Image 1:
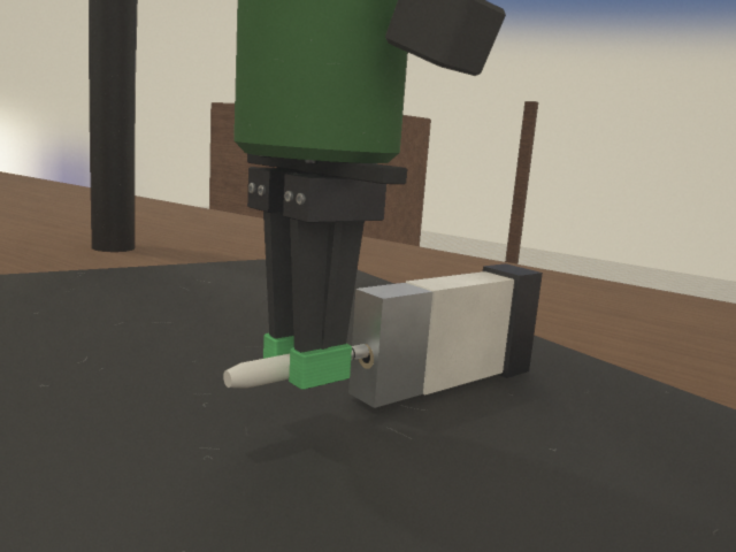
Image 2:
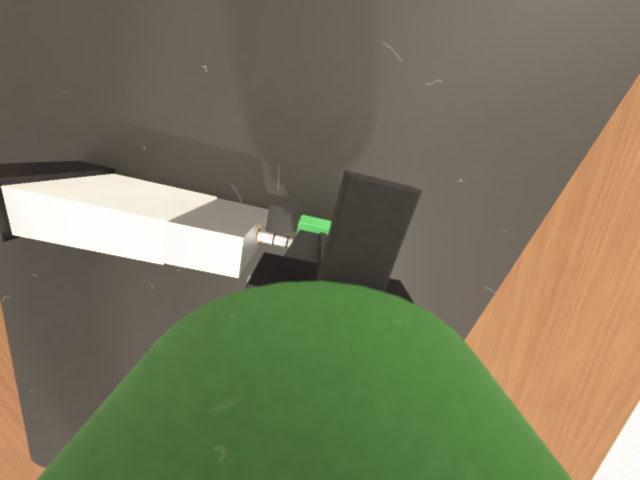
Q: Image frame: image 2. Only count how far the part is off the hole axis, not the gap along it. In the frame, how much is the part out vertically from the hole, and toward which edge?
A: 1.0 mm, toward the bottom edge
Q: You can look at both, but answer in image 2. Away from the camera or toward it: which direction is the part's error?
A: Toward the camera.
